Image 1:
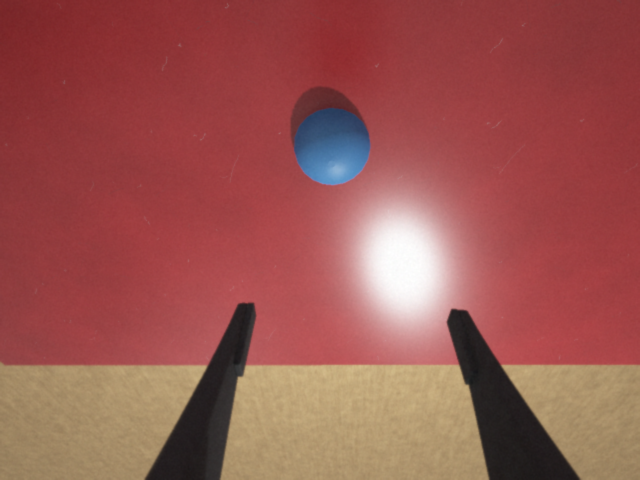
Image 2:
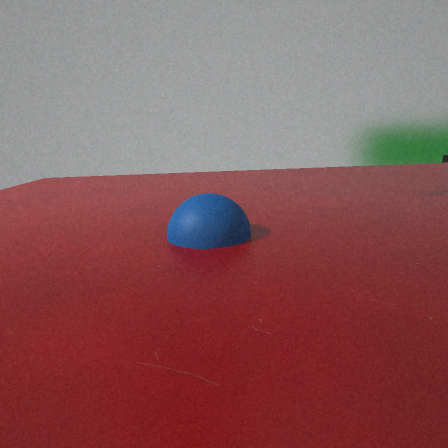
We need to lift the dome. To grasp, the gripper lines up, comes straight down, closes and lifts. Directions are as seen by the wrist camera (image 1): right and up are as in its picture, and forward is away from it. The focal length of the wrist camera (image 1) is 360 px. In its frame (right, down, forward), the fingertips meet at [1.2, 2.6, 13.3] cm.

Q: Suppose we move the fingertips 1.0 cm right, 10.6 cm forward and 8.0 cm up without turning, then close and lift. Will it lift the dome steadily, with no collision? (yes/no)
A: no
